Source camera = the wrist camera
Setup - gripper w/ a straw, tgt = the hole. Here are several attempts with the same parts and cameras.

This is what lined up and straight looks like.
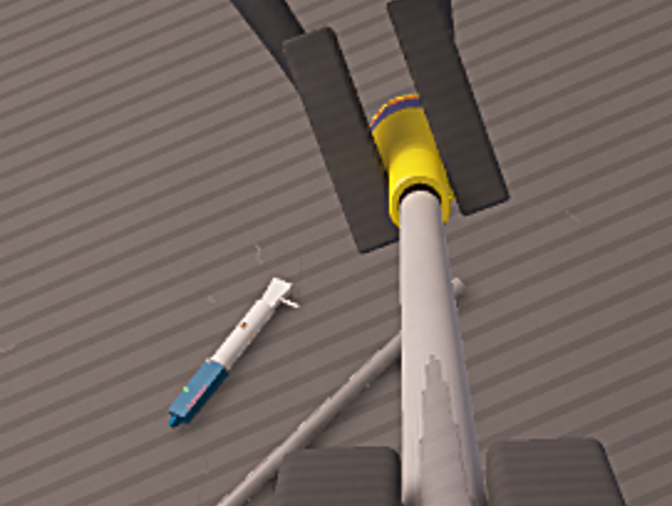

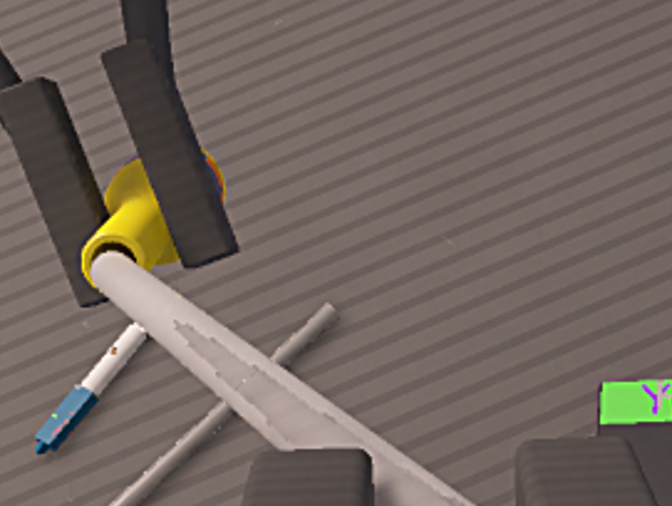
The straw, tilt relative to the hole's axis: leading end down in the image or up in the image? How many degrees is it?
Down, 3°
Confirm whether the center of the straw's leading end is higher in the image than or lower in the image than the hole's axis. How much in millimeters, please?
Higher, 0.3 mm
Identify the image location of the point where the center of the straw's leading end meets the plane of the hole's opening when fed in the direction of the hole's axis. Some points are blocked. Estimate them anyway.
(121, 262)

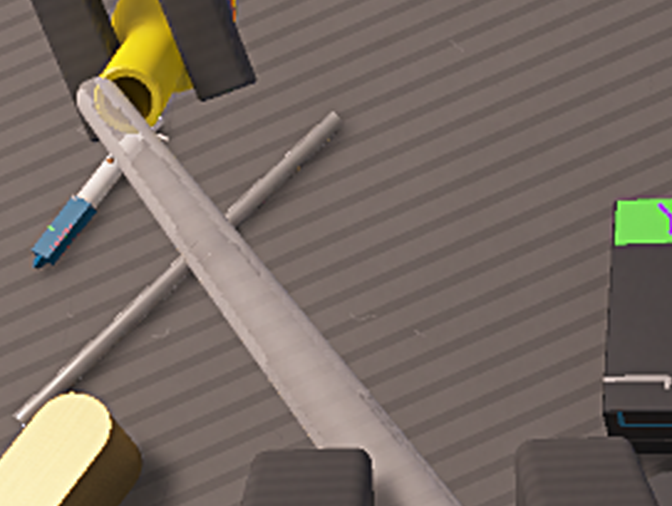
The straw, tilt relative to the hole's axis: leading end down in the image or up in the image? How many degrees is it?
Up, 1°
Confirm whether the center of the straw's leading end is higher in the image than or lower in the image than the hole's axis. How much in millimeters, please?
Higher, 1.3 mm
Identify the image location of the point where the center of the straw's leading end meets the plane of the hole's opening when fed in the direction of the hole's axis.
(104, 92)

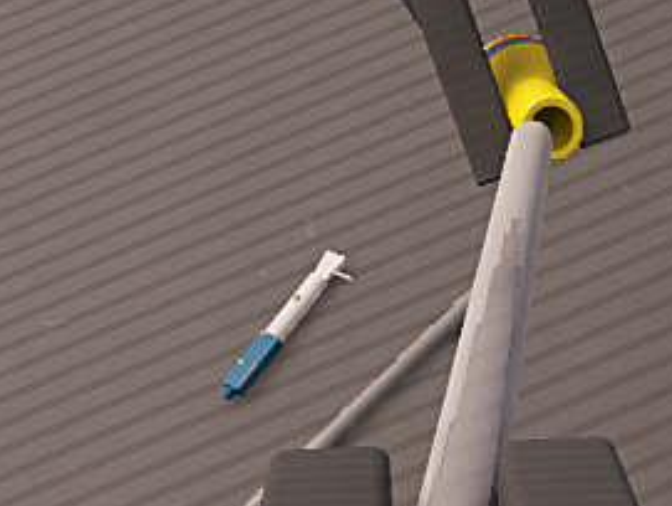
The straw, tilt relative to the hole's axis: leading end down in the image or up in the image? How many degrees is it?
Up, 5°
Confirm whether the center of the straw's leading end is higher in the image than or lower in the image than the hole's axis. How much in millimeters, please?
Lower, 1.2 mm
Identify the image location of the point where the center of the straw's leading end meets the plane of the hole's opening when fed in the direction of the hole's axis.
(528, 136)

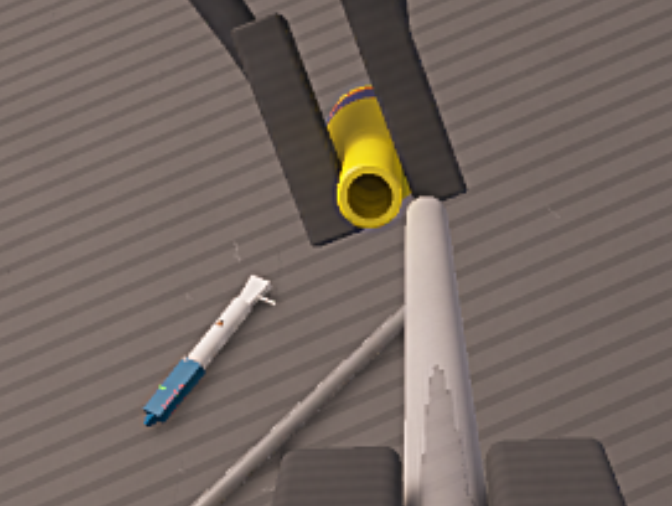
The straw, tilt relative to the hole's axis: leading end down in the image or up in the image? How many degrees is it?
0°
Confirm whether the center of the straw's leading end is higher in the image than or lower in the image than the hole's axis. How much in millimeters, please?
Lower, 3.5 mm
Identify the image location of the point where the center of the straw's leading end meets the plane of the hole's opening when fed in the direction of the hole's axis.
(426, 217)

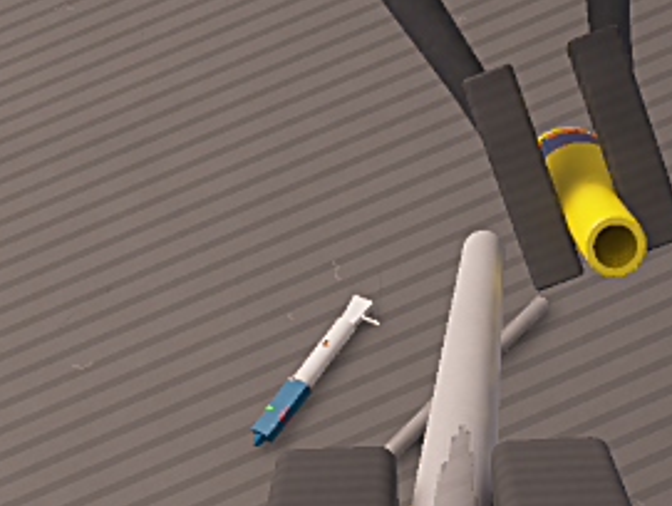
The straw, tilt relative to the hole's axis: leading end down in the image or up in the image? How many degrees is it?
Down, 3°
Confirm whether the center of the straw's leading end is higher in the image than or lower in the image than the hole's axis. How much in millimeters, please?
Lower, 0.2 mm
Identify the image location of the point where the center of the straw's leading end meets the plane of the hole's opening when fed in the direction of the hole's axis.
(483, 249)
